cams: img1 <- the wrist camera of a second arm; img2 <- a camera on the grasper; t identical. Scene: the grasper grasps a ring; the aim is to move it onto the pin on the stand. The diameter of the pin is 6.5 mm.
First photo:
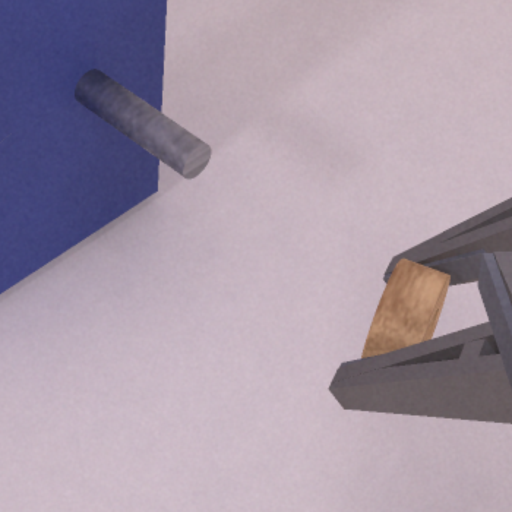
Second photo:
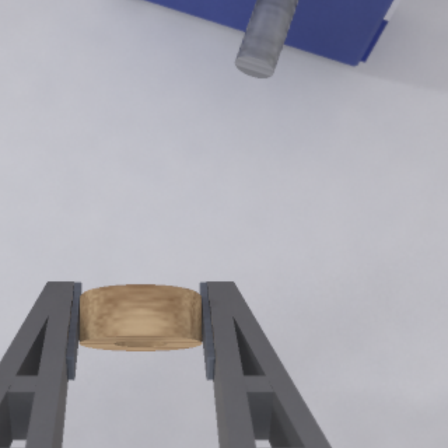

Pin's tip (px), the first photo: (197, 161)
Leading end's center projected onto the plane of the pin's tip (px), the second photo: (226, 56)
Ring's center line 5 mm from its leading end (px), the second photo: (140, 329)
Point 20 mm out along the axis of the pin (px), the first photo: (290, 227)
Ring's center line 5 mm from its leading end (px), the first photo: (414, 328)
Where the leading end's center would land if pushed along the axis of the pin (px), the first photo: (177, 171)
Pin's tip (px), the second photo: (254, 67)
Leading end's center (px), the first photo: (381, 316)
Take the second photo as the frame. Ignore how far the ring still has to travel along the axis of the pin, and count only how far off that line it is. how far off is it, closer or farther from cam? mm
closer, 0.7 mm
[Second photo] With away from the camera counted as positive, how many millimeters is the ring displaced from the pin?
-0.7 mm
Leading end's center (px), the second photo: (140, 295)
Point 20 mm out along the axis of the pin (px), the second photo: (215, 179)
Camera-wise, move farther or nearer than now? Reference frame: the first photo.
Farther
